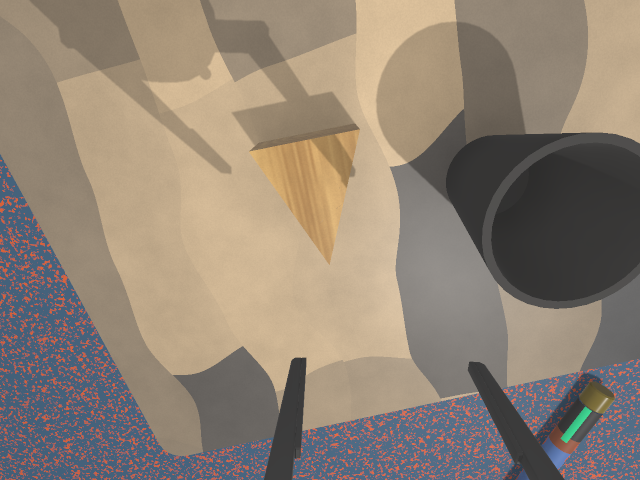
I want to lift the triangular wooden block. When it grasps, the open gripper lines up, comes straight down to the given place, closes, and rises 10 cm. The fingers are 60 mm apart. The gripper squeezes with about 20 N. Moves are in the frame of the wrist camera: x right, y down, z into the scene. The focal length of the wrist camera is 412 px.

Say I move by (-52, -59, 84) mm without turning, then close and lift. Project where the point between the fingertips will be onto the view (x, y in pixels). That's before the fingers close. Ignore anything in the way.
(273, 217)

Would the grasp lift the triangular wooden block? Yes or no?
No

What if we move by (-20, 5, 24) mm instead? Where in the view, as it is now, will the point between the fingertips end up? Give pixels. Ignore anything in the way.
(332, 359)

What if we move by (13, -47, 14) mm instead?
(413, 236)

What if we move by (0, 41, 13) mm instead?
(381, 455)
